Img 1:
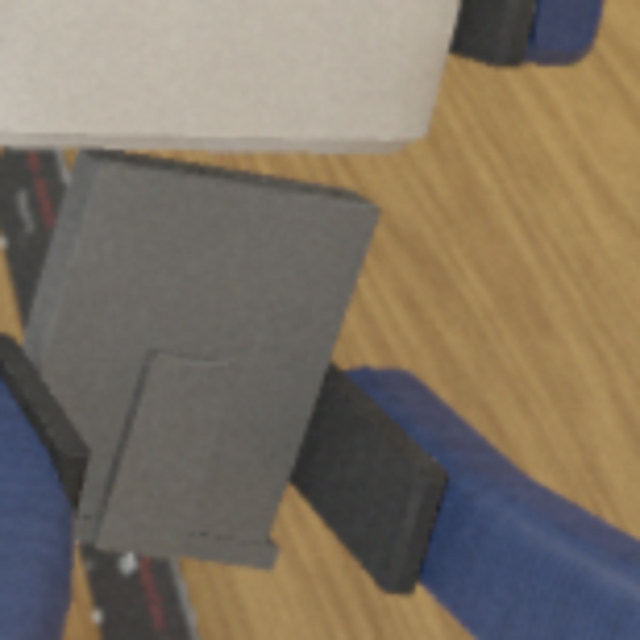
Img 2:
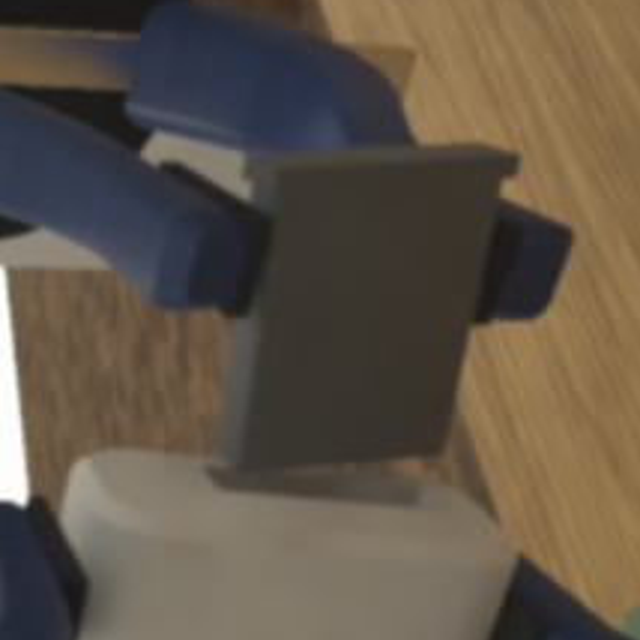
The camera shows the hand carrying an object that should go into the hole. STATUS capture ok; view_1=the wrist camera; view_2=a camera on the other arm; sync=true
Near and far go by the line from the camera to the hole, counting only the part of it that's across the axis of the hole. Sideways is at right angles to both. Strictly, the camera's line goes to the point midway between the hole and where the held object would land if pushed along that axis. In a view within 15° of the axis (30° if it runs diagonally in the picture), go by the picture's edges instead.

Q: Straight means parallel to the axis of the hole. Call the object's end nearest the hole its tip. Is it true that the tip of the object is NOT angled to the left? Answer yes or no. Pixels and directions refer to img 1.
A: yes
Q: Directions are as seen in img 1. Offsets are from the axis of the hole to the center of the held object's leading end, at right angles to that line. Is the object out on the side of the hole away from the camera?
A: No
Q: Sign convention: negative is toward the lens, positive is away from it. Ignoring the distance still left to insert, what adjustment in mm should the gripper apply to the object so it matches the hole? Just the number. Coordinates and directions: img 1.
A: 1.6
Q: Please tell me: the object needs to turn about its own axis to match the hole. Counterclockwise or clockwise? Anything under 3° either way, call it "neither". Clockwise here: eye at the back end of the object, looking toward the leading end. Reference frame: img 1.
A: Clockwise
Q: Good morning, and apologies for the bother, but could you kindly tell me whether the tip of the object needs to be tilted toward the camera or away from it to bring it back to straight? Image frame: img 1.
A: Toward
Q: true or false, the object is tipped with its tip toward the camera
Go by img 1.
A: false
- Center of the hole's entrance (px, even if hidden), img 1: (206, 131)
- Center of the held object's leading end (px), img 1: (229, 174)
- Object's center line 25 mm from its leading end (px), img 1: (129, 491)
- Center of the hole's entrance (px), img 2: (321, 487)
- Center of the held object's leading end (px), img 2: (327, 454)
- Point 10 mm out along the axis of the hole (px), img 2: (350, 388)
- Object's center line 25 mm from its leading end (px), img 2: (374, 193)
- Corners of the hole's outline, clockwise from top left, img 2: (200, 465), (421, 484), (448, 511), (218, 490)
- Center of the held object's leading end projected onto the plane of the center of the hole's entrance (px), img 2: (320, 477)
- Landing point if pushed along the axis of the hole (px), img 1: (236, 141)
